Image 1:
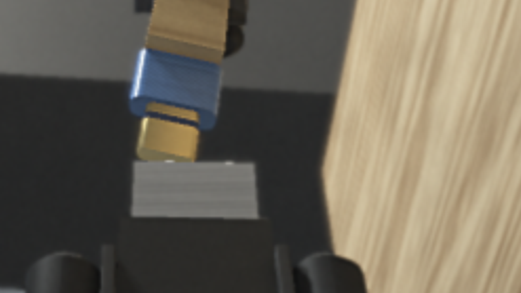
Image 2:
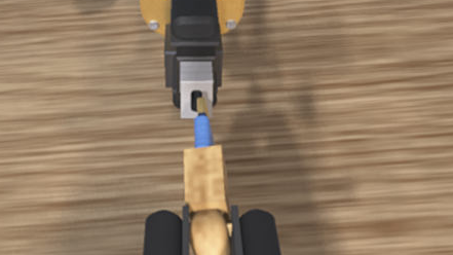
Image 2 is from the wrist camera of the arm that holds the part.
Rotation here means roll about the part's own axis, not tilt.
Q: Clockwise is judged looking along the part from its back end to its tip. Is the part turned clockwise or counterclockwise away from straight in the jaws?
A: Counterclockwise

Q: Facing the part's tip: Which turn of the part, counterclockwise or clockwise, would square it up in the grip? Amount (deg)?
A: 10° counterclockwise

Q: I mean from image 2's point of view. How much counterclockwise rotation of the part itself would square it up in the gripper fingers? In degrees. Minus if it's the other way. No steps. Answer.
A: -10
